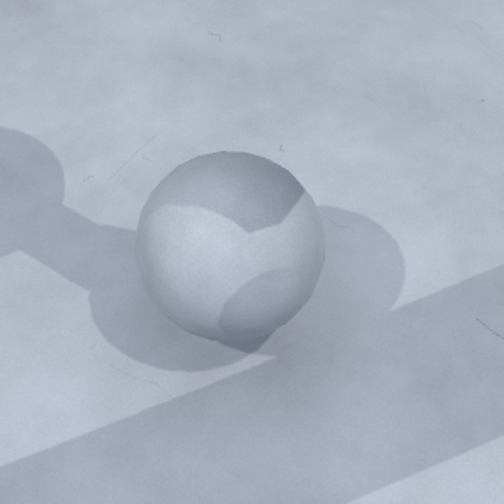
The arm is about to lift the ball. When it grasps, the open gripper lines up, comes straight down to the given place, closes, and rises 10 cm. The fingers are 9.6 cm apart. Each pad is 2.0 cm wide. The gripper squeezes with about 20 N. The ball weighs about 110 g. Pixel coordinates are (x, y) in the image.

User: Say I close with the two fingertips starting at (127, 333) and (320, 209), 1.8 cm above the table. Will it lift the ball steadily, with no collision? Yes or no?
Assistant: Yes
